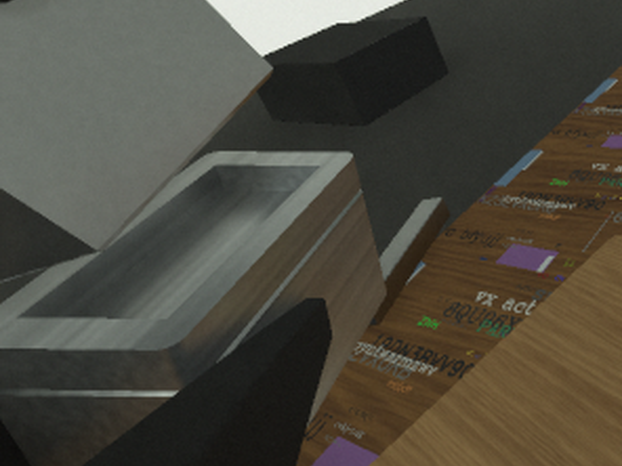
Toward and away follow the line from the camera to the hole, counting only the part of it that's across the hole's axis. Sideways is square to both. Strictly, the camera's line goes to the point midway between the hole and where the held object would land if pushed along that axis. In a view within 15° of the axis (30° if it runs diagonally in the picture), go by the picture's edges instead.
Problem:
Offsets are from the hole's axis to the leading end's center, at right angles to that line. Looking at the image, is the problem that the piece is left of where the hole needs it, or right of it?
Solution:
It's left of it.
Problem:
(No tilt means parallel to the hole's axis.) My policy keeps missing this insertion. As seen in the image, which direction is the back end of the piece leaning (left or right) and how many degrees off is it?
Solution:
Left, 23 degrees
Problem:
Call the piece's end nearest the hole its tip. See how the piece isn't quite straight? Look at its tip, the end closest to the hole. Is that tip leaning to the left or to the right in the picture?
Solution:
Right
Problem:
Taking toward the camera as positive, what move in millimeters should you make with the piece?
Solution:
-5 mm
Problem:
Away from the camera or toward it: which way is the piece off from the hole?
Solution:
toward
